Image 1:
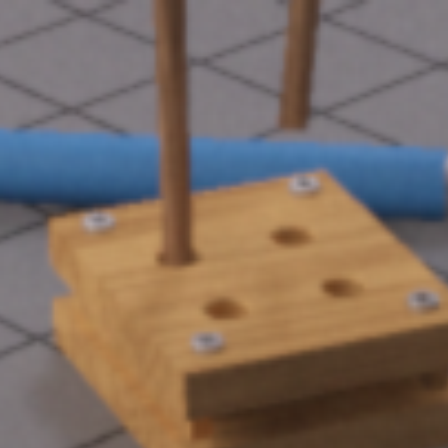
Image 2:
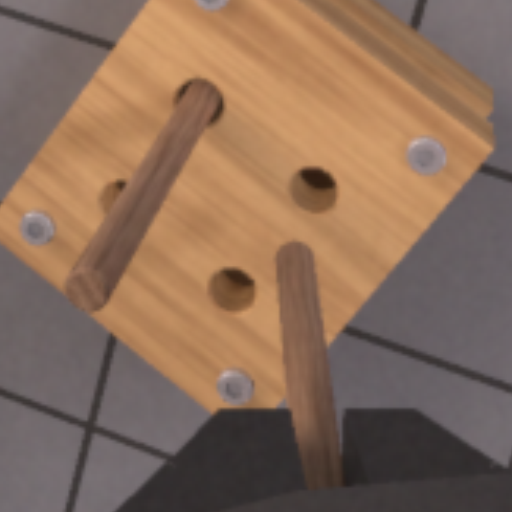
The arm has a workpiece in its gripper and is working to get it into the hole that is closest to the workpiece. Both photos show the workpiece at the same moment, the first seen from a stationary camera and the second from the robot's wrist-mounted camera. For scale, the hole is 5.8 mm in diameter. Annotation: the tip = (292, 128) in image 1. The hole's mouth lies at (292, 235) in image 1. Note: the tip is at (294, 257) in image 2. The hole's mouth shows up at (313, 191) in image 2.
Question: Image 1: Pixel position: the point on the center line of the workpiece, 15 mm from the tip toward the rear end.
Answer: (303, 16)
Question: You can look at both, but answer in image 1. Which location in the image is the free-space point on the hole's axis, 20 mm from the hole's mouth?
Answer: (291, 97)
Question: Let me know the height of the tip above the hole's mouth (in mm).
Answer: 16 mm
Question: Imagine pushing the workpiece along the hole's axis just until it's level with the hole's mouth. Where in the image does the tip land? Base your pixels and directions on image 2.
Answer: (314, 192)
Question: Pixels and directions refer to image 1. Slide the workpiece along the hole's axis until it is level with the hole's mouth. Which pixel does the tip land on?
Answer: (293, 235)
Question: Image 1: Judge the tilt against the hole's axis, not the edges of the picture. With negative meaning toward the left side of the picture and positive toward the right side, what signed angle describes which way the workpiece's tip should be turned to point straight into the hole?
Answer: +7°
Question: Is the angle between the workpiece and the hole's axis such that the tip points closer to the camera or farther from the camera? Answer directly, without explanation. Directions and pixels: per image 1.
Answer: closer
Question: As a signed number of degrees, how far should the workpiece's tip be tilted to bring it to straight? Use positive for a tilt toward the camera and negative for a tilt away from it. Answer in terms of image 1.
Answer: -10°
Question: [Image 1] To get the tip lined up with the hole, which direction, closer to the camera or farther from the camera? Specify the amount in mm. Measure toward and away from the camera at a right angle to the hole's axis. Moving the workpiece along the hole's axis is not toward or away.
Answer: 0 mm
